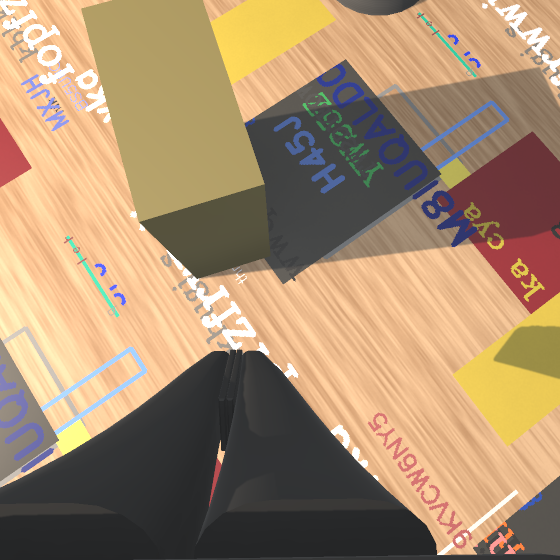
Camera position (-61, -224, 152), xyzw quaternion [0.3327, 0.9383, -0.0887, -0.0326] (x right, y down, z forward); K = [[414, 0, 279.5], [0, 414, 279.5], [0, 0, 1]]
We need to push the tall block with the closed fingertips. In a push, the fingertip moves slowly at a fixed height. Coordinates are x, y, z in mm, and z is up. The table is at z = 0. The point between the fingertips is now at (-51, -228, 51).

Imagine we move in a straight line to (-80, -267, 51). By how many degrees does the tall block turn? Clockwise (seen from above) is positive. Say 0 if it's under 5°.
-7

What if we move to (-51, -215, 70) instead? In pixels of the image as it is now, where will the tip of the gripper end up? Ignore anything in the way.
(268, 427)

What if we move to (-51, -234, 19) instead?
(235, 352)

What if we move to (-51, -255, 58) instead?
(161, 278)

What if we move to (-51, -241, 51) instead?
(203, 327)

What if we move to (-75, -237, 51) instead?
(291, 277)

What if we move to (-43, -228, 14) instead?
(226, 383)

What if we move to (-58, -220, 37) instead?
(280, 375)
